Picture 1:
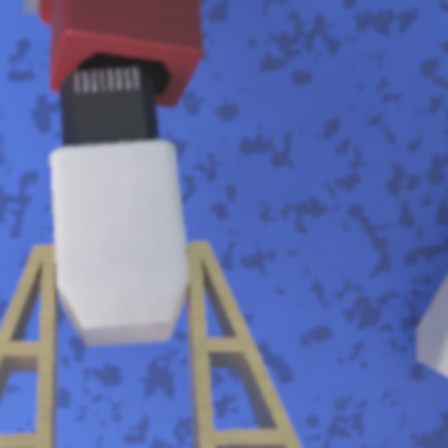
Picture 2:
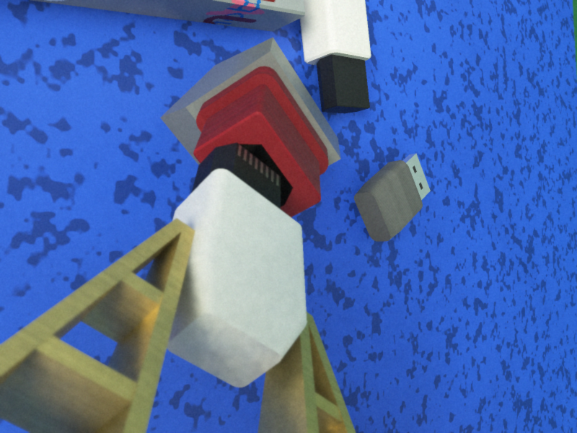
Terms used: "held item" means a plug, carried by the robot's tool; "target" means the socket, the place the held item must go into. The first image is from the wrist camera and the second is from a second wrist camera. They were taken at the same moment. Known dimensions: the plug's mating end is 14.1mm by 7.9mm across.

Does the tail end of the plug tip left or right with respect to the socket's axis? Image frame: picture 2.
right
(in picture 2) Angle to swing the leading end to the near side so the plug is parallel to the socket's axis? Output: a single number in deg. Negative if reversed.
-3
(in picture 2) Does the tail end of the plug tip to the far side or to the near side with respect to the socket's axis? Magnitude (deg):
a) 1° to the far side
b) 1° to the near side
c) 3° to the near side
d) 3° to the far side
d
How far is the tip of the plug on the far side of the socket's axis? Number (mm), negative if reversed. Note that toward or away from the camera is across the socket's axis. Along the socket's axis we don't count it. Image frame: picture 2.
-1
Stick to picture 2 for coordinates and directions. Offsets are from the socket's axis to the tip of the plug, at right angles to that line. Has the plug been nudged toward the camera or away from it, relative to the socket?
Toward it
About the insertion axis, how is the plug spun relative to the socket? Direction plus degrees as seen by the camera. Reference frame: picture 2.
CCW 14°
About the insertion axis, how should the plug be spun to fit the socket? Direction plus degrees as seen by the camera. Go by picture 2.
CW 14°
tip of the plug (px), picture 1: [106, 83]
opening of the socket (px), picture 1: [124, 73]
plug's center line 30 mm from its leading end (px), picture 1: [121, 266]
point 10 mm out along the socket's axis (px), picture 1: [125, 129]
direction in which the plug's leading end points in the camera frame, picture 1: [-0.08, -0.91, 0.40]
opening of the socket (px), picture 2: [258, 177]
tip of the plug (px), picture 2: [244, 173]
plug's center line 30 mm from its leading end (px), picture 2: [231, 292]
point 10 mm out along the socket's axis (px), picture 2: [254, 206]
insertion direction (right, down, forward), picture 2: [0.02, -0.53, 0.85]
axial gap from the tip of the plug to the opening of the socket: 2 mm
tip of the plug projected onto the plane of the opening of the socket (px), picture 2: [245, 169]
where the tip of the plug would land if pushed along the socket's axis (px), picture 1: [106, 75]
